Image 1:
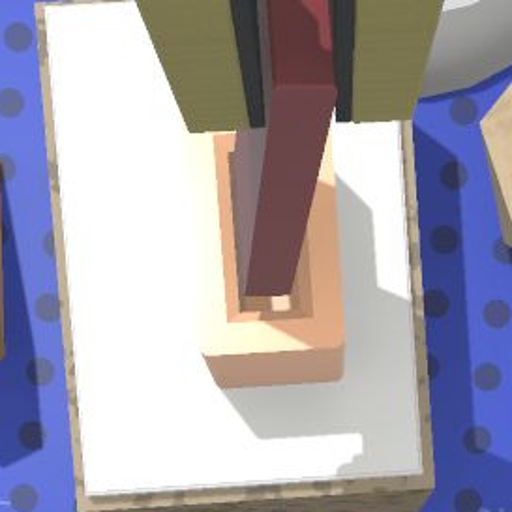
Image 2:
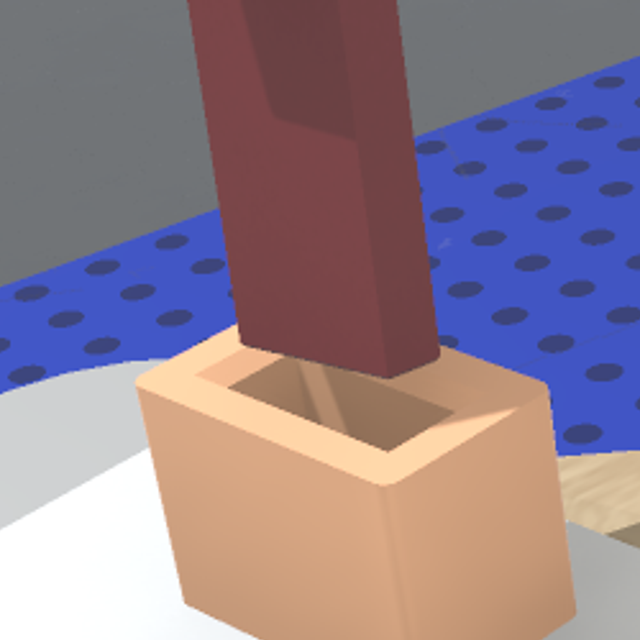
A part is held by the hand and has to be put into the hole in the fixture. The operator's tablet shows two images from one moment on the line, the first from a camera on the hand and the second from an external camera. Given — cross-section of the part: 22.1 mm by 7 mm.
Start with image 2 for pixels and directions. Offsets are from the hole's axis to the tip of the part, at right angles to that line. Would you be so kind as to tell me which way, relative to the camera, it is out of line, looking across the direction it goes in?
Toward the camera
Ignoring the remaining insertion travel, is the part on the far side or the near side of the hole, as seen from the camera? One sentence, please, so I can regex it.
It is on the near side.
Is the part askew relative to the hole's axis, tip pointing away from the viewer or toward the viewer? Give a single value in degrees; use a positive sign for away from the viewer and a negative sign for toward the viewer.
-10
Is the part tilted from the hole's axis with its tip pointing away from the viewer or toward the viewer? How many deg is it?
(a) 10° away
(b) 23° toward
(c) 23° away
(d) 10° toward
d
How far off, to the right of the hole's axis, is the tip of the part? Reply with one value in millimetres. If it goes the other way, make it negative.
0.6
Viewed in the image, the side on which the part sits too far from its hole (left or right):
Right
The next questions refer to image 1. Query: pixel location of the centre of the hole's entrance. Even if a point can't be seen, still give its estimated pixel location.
(263, 226)
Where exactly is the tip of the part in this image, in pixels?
(262, 226)
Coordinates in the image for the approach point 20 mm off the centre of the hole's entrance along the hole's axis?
(255, 179)
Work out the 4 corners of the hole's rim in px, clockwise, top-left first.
(226, 146), (288, 142), (300, 305), (238, 309)
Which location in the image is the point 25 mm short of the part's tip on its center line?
(274, 141)
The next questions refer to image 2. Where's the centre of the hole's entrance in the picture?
(338, 384)
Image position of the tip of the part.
(339, 354)
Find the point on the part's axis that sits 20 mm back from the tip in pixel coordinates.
(311, 155)
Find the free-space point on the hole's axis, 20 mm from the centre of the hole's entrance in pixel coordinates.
(306, 201)
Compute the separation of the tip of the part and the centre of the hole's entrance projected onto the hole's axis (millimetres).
3.8
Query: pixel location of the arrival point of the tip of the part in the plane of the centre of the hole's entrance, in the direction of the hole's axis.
(345, 387)
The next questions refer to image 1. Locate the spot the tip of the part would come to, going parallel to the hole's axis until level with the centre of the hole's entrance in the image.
(263, 233)
